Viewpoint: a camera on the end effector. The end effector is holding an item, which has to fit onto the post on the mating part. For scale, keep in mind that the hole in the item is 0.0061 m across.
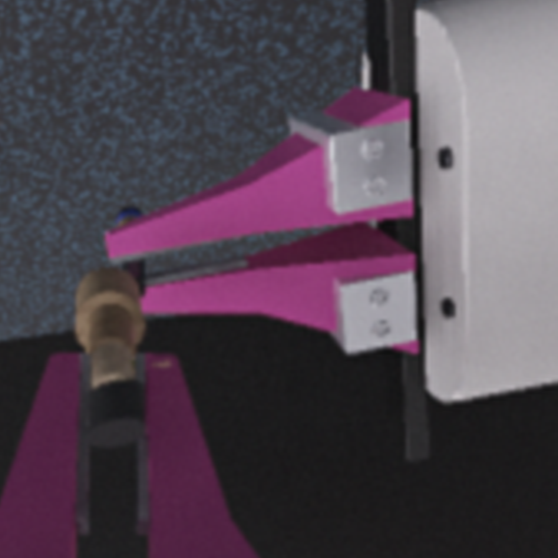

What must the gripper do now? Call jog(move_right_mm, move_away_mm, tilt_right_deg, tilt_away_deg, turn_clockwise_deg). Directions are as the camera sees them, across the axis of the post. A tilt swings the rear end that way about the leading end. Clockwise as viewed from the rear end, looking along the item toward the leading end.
jog(6.2, 0.0, -2, 0, 0)
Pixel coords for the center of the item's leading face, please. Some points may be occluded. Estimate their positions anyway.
(108, 296)
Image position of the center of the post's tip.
(135, 289)
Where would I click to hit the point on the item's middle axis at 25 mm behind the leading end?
(110, 339)
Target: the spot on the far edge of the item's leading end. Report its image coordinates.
(109, 325)
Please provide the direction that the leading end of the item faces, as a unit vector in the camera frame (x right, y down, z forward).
[-0.02, -0.42, 0.91]
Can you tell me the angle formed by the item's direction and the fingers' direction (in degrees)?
26
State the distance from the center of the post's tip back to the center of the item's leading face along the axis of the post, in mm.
4
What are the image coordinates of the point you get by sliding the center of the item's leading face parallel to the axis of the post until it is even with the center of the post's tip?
(108, 290)
